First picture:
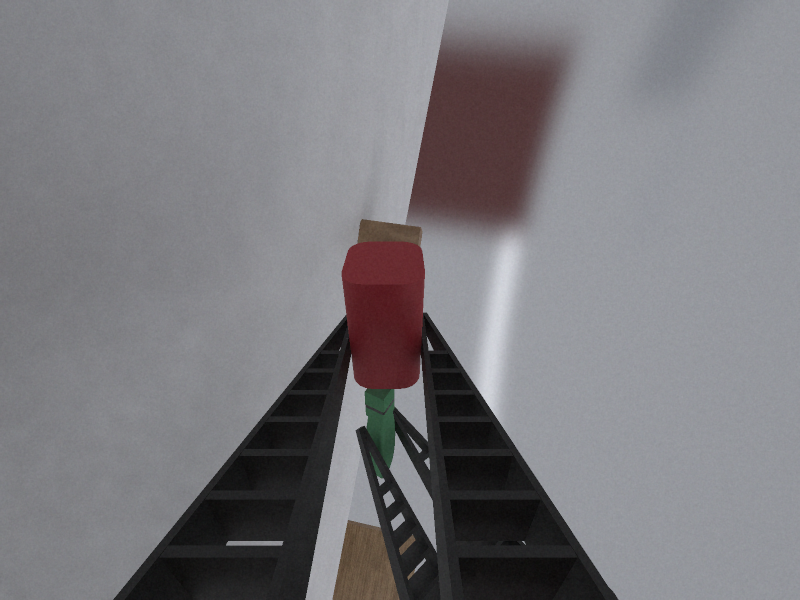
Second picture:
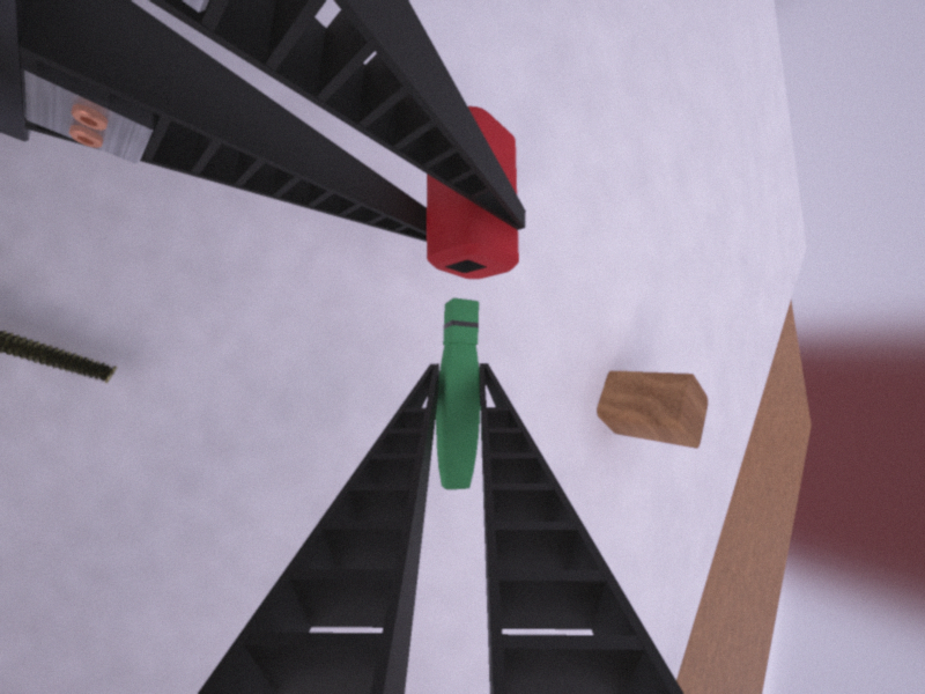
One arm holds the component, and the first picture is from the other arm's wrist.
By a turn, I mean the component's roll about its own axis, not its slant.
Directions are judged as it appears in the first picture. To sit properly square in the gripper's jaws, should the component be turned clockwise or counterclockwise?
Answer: Clockwise
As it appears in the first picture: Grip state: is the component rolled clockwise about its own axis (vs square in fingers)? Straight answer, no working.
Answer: No
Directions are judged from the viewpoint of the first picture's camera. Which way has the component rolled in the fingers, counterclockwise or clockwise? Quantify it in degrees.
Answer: Counterclockwise, 22°
